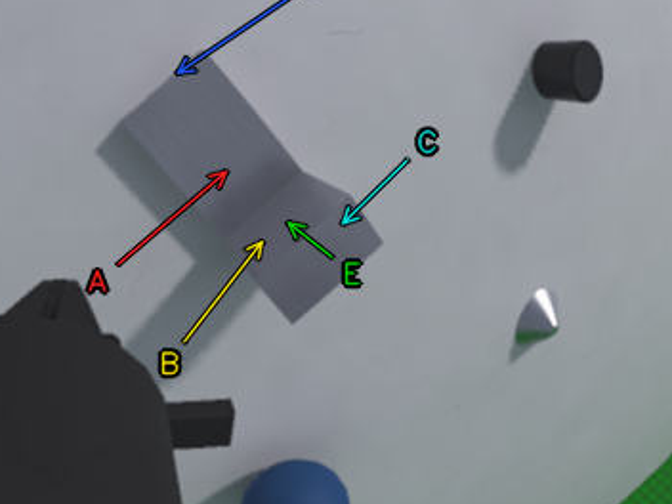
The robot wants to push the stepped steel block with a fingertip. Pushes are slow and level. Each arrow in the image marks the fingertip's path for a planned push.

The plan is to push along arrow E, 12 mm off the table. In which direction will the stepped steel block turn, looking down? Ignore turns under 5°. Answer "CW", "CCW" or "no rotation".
no rotation
